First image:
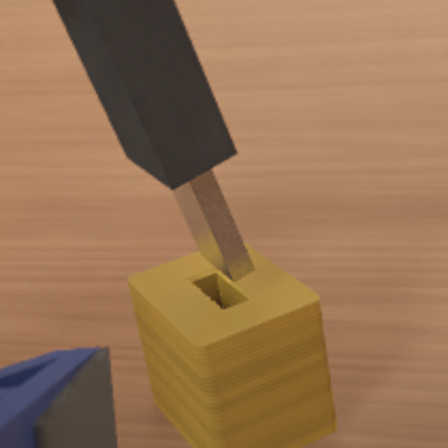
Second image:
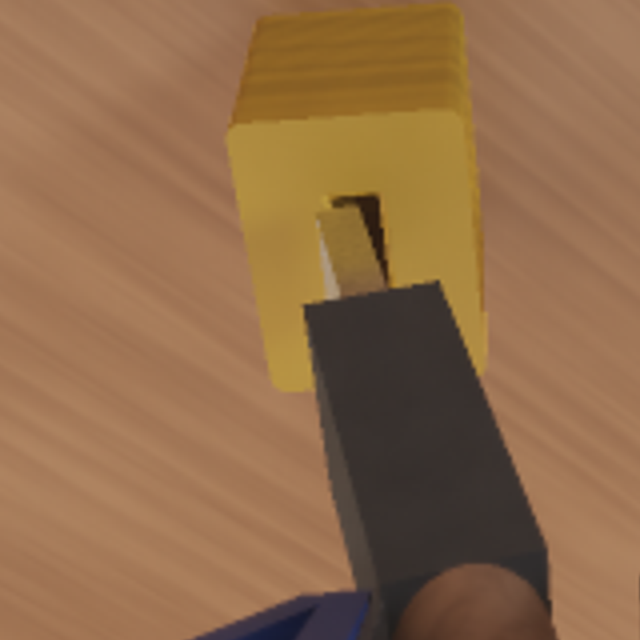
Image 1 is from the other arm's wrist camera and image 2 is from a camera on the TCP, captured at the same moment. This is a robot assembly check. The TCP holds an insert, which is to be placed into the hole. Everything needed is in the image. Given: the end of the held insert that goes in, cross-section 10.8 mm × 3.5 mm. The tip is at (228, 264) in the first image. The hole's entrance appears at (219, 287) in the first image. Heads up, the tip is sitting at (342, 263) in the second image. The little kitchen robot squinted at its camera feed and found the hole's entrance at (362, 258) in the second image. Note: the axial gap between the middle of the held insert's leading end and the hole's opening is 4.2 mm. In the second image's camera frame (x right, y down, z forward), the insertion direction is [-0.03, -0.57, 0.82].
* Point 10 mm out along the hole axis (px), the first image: (208, 224)
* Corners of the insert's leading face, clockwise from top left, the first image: (204, 258), (223, 246), (254, 270), (234, 282)
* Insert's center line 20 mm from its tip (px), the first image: (174, 142)
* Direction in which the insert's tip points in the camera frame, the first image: [0.31, 0.83, 0.47]
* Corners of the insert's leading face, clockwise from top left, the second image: (315, 211), (356, 205), (369, 311), (330, 318)
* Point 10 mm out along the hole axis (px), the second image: (355, 323)
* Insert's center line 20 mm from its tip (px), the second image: (388, 404)
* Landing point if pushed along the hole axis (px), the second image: (345, 236)
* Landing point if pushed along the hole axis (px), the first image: (233, 290)

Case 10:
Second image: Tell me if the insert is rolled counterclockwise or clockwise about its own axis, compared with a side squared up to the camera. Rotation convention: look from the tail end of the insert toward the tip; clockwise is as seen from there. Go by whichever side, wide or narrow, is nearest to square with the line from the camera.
Clockwise

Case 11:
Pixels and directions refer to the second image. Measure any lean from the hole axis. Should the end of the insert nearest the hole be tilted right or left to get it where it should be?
right

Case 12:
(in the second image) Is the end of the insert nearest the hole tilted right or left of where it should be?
left

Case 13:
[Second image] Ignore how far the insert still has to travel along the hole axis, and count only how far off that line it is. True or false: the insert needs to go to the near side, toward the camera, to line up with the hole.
False

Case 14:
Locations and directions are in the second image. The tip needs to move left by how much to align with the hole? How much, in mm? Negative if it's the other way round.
-2

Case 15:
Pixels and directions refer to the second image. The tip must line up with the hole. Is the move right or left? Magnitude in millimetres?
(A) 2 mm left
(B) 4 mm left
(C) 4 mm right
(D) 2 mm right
D

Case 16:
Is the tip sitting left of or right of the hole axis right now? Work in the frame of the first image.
Right

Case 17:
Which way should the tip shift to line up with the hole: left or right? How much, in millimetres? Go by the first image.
2 mm left
